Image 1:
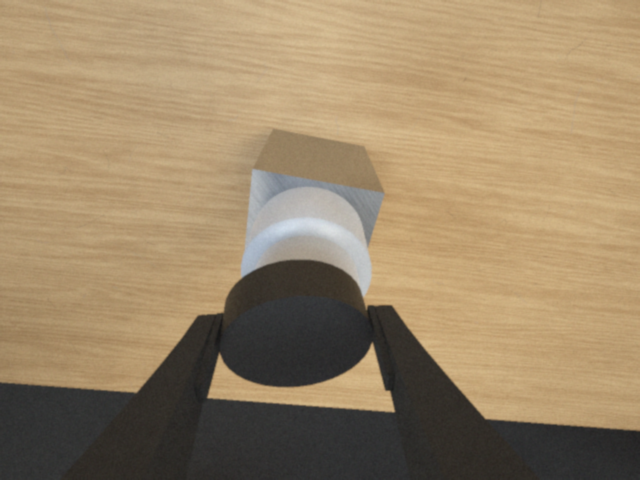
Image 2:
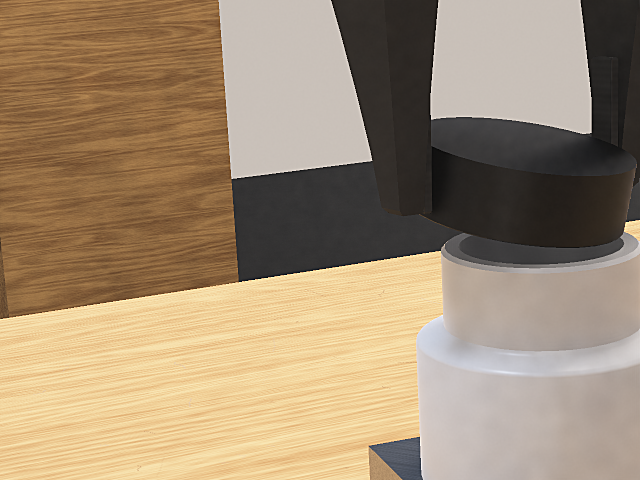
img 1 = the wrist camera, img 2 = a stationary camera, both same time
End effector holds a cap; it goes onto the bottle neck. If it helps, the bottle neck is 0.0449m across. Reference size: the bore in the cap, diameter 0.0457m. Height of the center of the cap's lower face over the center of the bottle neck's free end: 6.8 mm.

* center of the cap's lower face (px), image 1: [295, 309]
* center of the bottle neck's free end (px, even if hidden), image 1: [304, 308]
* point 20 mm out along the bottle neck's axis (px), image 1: [303, 349]
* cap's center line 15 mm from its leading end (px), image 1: [298, 345]
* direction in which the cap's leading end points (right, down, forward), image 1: [-0.12, -0.62, 0.77]
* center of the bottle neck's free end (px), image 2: [540, 243]
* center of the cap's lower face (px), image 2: [513, 212]
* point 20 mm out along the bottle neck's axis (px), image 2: [538, 156]
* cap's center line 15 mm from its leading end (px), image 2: [524, 148]
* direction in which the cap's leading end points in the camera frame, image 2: [-0.12, 0.95, 0.30]
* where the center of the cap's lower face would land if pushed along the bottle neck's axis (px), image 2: [513, 241]
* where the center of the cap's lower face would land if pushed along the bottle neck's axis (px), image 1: [296, 297]
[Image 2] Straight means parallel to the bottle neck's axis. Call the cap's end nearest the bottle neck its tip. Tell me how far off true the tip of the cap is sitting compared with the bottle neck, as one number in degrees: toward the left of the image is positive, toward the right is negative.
10°
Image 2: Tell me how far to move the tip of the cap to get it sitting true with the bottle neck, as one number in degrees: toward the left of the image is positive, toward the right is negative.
-10°
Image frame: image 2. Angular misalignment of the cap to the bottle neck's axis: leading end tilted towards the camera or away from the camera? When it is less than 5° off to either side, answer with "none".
none
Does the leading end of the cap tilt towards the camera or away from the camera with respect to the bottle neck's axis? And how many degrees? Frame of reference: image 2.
away, 3°
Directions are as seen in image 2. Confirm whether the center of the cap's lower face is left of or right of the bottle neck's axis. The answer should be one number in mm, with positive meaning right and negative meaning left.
-5.9
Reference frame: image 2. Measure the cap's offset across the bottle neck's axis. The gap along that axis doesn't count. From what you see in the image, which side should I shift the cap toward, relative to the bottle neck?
The right
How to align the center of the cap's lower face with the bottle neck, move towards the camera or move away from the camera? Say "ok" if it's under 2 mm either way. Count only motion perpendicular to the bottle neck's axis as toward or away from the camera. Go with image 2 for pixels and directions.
towards
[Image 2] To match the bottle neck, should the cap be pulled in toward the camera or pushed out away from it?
Pulled in
